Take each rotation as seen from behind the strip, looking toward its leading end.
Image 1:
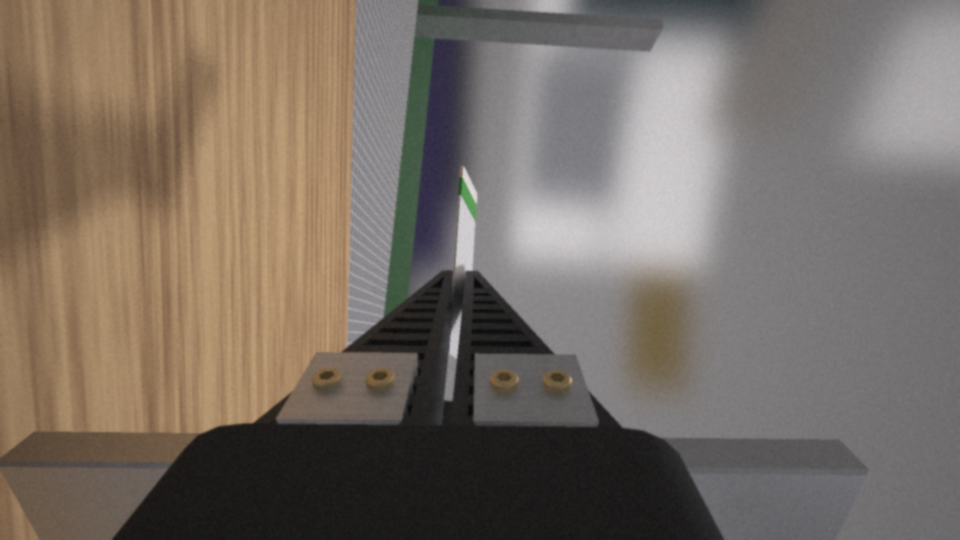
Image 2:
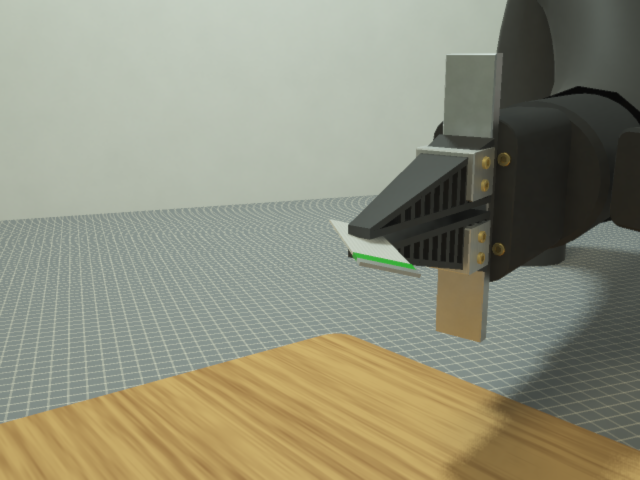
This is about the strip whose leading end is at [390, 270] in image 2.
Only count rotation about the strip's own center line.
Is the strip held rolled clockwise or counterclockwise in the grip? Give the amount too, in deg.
counterclockwise, 14 deg

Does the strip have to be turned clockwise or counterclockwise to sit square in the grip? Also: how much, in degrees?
clockwise, 14 deg
